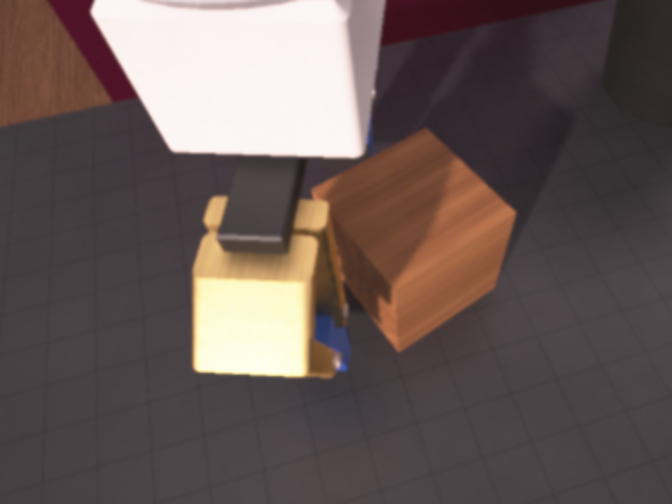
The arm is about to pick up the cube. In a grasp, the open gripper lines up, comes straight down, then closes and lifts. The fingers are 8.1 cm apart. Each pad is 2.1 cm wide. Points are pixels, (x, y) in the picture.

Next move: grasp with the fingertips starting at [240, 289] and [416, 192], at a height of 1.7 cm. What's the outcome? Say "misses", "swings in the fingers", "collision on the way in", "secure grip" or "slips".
collision on the way in
